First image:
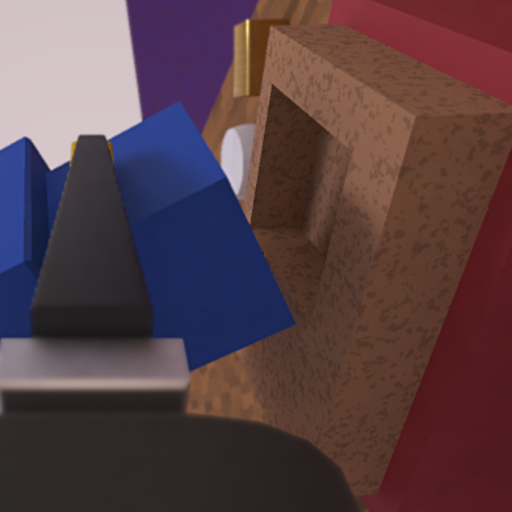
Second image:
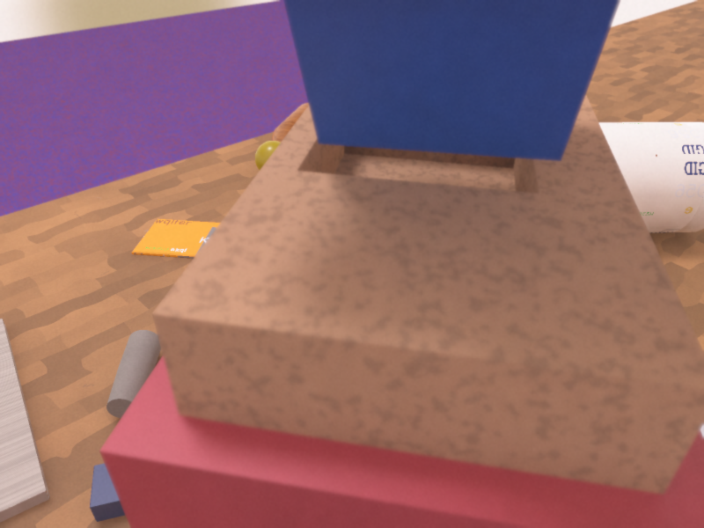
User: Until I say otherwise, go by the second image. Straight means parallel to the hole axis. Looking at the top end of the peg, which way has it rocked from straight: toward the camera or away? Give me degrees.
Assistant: Toward the camera, 28°
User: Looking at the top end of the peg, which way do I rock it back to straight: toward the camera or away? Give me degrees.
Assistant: Away from the camera, 28°
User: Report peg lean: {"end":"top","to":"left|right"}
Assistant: {"end":"top","to":"left"}
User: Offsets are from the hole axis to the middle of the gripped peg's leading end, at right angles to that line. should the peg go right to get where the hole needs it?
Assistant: no
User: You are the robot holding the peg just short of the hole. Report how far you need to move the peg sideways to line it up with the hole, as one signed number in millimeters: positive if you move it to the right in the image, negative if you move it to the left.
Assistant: -3 mm
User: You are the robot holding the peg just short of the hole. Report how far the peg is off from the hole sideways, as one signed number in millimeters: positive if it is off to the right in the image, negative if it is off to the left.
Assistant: +3 mm
